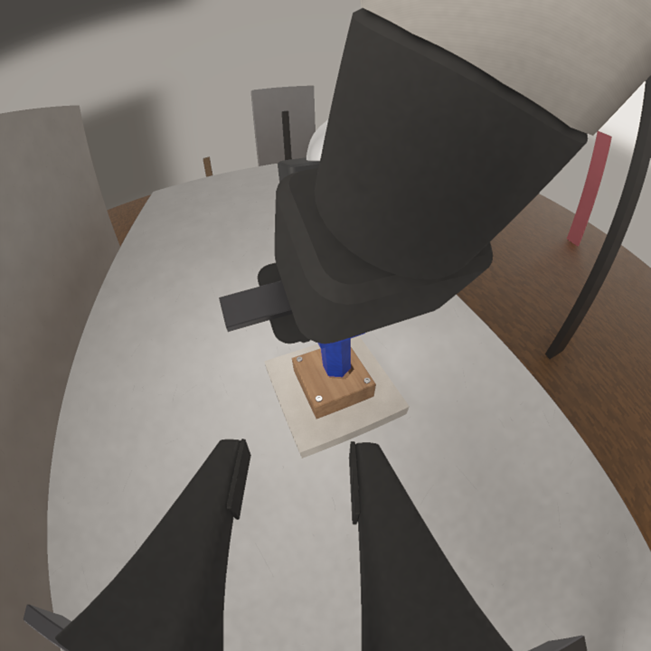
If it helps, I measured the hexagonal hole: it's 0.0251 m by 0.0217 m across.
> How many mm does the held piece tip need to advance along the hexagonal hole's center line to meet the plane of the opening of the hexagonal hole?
3.7 mm
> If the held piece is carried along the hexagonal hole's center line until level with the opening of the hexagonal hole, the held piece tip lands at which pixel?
(336, 369)
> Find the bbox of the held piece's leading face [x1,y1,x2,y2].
[323, 357, 350, 377]
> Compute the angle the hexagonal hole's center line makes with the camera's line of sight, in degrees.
39 degrees
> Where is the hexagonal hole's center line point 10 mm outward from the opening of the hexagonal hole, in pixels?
(339, 359)
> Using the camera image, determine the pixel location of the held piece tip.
(336, 366)
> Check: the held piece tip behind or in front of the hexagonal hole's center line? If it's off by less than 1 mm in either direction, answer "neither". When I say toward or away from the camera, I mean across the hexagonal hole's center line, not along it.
In front
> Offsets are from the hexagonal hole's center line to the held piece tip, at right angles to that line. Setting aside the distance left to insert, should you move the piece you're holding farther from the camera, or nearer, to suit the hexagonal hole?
Farther
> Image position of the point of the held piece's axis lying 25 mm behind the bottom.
(335, 346)
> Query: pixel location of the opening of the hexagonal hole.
(339, 367)
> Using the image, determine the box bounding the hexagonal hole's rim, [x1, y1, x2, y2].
[324, 357, 353, 378]
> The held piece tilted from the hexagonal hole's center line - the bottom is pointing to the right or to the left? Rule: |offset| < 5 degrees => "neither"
neither
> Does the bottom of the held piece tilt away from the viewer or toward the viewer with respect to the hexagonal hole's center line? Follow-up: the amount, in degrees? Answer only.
Away, 1 degree
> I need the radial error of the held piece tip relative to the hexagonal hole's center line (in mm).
2.8 mm
